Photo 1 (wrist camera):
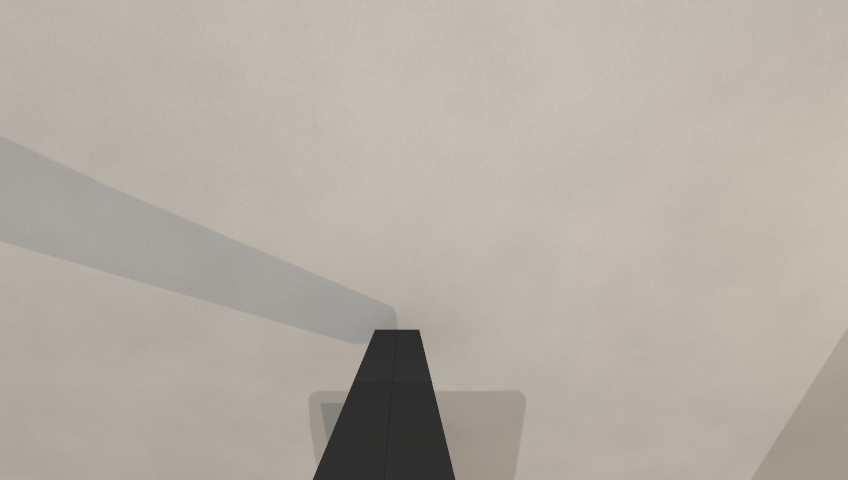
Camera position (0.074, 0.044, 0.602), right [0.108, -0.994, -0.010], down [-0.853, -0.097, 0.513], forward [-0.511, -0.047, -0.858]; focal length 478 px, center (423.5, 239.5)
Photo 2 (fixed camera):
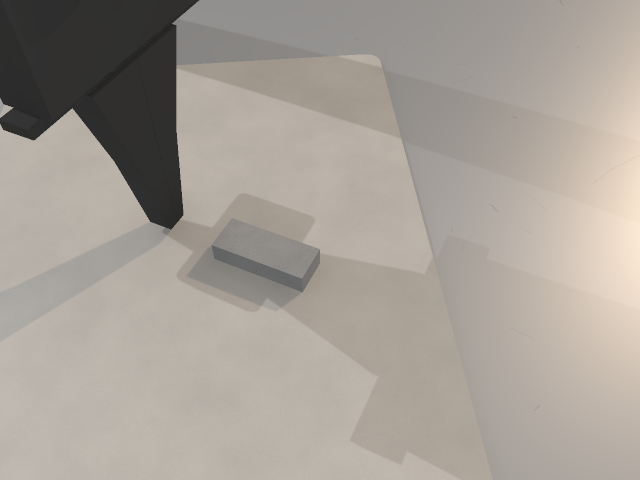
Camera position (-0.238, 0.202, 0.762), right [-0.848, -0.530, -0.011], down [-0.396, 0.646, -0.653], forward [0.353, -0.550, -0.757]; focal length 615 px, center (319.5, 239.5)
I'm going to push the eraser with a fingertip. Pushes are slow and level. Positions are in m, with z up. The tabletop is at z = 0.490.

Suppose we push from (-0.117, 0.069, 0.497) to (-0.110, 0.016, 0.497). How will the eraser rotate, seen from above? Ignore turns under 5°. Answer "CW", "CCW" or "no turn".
CCW
